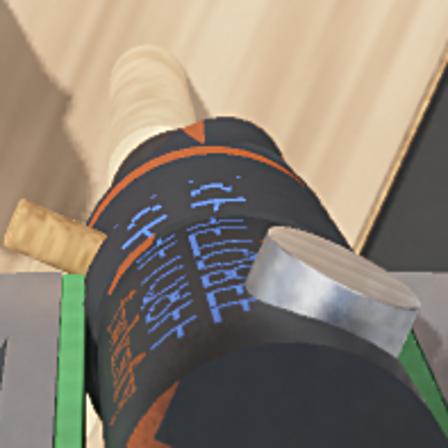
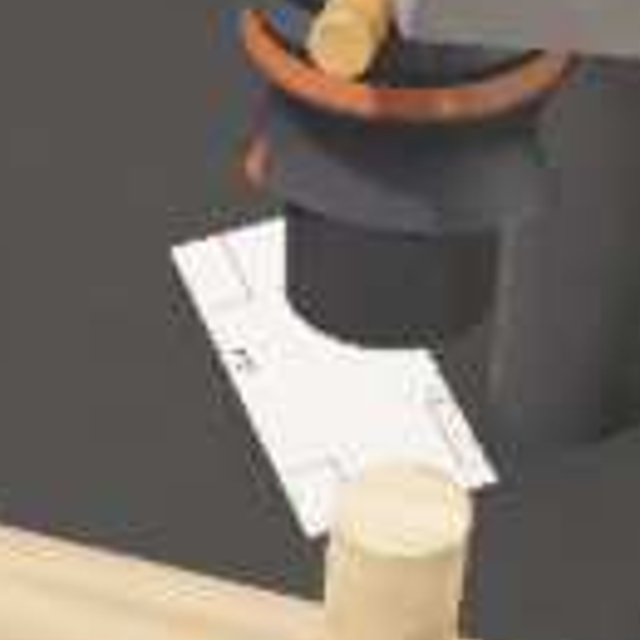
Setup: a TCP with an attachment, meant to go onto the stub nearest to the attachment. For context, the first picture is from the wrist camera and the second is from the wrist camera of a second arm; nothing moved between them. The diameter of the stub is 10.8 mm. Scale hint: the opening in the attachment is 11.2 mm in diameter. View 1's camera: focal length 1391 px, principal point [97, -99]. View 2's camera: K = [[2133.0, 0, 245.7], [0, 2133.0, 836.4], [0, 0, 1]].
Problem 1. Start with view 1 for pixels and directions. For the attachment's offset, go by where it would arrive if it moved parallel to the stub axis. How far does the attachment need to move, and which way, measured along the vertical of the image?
2.2 mm toward the bottom
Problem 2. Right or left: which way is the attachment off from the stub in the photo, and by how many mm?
Right, 2.1 mm
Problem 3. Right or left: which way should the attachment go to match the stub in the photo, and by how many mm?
Left, 2.1 mm
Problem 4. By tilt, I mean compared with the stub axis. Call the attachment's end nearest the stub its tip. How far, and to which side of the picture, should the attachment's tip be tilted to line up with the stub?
2° to the right
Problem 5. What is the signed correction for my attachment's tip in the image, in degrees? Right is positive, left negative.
2°
